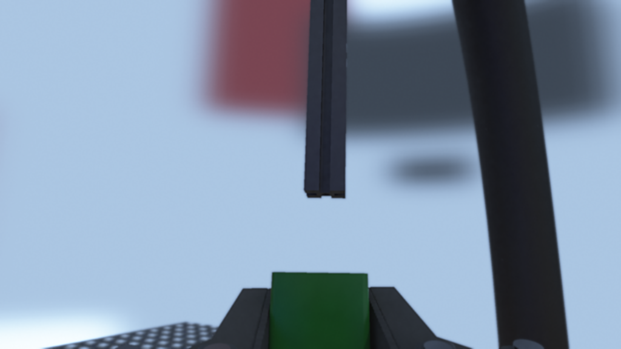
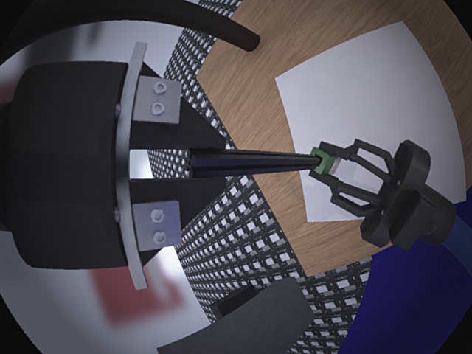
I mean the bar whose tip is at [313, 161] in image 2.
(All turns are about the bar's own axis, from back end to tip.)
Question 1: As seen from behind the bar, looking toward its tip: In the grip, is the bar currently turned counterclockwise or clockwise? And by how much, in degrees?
32 deg clockwise
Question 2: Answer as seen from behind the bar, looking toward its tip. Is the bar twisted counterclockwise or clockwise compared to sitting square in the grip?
Clockwise
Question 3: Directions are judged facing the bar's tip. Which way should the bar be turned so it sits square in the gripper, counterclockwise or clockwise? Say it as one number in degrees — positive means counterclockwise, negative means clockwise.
-32
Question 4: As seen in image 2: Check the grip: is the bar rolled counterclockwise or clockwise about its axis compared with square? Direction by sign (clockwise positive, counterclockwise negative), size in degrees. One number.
32
